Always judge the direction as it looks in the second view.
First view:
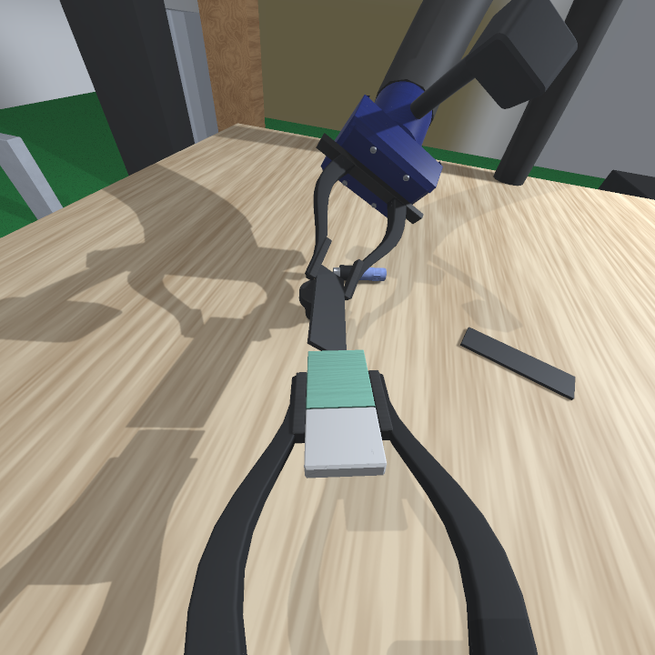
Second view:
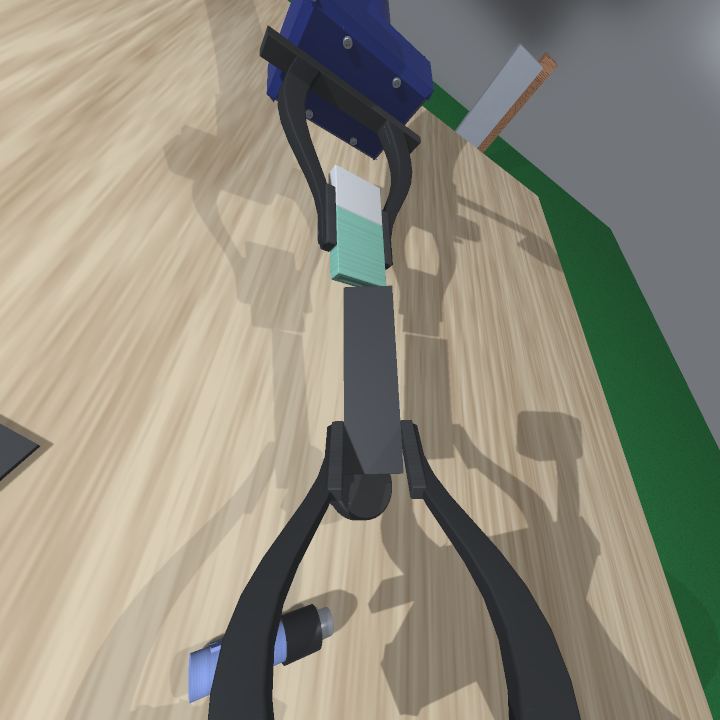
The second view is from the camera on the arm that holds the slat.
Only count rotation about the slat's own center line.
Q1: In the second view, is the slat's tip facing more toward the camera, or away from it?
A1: away

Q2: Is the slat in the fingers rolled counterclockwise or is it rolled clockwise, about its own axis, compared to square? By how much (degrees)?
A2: 2° counterclockwise
